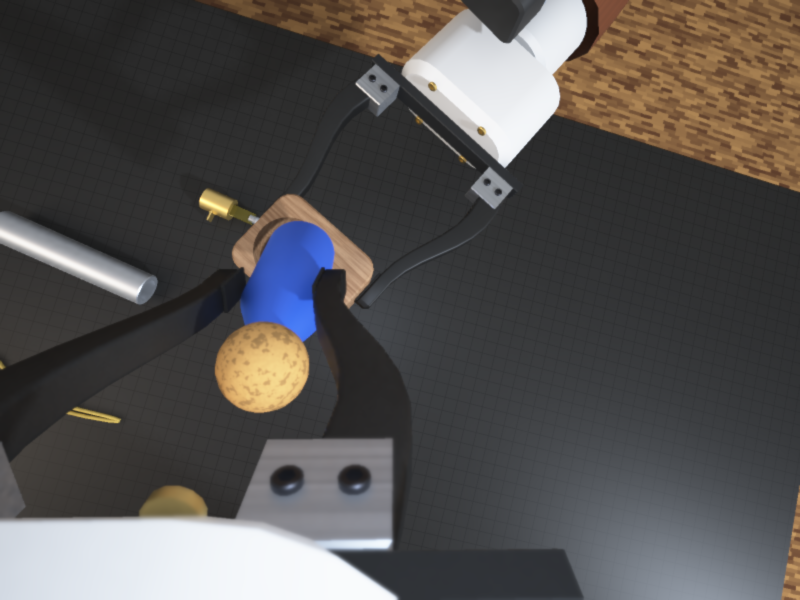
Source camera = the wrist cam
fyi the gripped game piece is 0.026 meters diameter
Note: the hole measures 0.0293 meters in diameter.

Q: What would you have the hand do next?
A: Swing the gripped game piece's upper end 35° toward the top of the picture, pivoting on its leading end. Shift the gripped game piece 7.5 mm to the left and 2.7 mm toward the top of the picture. Then guide it straight in.
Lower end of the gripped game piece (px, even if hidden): x=301, y=251
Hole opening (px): x=288, y=250
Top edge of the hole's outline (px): x=288, y=217
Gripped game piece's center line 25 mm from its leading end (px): x=291, y=281
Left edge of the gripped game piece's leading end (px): x=269, y=250
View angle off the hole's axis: 13°
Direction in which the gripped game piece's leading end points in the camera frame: [-0.05, -0.51, 0.86]
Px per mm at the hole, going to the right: 2.4
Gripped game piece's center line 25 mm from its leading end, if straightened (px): x=292, y=238
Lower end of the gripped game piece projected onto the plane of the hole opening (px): x=305, y=257
